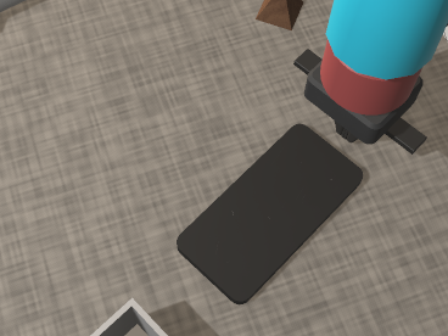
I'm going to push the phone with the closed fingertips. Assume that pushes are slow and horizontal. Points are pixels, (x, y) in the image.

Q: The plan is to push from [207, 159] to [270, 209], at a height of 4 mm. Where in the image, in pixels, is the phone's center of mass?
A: [271, 209]

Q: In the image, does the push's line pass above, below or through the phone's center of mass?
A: Through it

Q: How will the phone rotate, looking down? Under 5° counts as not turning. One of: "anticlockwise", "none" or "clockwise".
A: none
